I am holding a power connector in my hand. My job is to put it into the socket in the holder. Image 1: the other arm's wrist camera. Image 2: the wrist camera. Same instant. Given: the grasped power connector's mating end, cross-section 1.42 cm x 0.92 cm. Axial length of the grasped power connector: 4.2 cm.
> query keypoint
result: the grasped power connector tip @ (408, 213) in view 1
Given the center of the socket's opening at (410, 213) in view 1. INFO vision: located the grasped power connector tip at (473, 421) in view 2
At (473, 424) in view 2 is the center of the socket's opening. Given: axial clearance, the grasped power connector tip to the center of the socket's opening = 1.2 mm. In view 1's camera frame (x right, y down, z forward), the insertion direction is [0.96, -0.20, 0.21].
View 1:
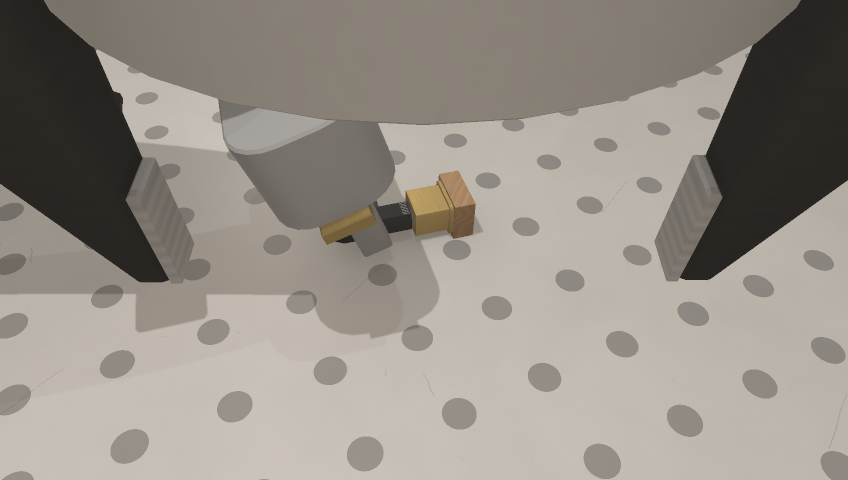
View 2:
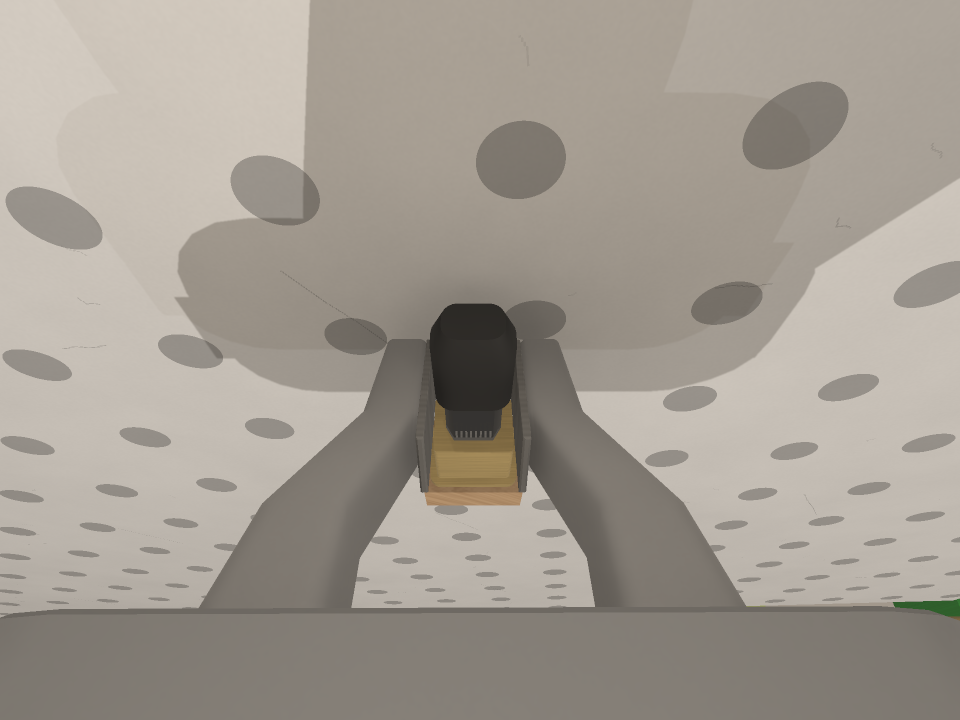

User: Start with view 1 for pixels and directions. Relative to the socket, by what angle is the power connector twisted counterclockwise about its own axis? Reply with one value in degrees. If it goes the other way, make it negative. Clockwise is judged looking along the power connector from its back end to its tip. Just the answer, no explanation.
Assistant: 0
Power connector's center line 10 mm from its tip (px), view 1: (390, 217)
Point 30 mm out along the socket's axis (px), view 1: (355, 224)
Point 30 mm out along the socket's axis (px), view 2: (473, 360)
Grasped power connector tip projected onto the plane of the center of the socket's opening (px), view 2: (473, 424)
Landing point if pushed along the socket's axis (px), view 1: (410, 213)

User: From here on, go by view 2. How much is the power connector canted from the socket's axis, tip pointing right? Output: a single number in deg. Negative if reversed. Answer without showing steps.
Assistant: 0
